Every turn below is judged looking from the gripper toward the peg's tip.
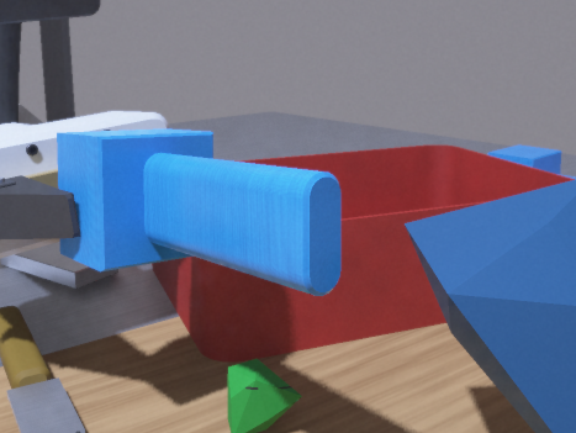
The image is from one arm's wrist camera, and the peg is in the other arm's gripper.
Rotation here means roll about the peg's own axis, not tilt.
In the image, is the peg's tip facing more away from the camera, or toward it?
Toward
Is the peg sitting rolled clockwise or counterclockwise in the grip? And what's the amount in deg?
Counterclockwise, 8.7°
